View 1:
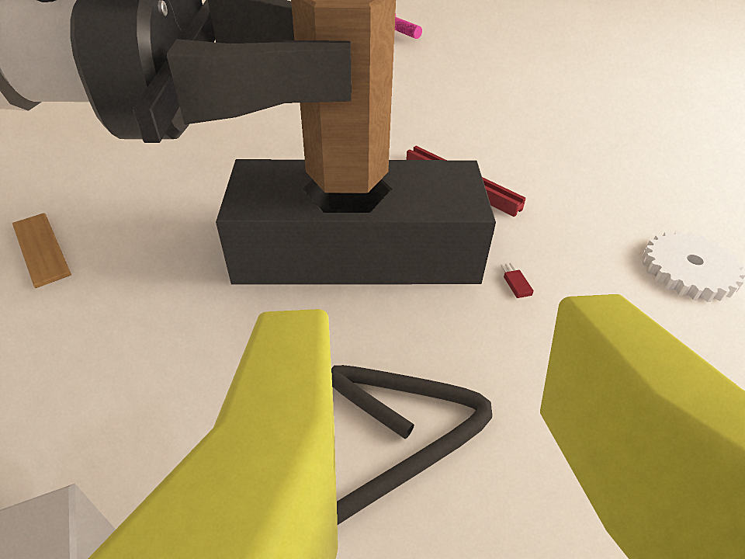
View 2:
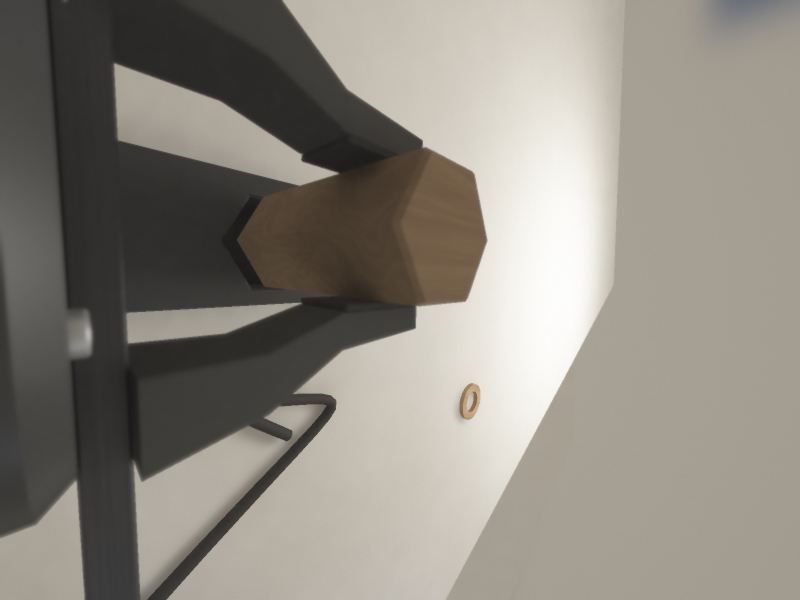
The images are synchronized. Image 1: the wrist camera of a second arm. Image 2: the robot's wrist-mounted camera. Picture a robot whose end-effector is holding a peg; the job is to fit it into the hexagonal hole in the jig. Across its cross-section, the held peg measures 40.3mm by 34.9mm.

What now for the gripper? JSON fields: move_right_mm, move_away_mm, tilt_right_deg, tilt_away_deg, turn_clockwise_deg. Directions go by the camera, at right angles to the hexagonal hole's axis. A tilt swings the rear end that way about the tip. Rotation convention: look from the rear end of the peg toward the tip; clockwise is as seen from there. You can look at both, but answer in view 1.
{"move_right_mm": -0.1, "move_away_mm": 0.0, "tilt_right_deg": 0, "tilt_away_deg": 0, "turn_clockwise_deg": 0}
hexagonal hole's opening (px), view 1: (347, 188)
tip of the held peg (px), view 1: (347, 173)
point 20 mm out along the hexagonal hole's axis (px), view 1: (346, 153)
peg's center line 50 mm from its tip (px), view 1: (345, 72)
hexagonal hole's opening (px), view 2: (276, 245)
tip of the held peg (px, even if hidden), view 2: (286, 244)
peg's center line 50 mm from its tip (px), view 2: (365, 239)
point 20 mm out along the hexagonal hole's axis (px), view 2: (300, 243)
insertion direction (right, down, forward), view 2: [-0.74, -0.09, 0.67]
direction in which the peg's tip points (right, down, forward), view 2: [-0.74, -0.09, 0.67]
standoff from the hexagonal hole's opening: 8.8 mm
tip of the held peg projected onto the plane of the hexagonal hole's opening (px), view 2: (276, 245)
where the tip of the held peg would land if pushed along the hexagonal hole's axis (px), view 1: (347, 188)

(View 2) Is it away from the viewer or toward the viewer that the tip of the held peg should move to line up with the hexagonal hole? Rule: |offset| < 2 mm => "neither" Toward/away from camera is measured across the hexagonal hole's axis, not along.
neither
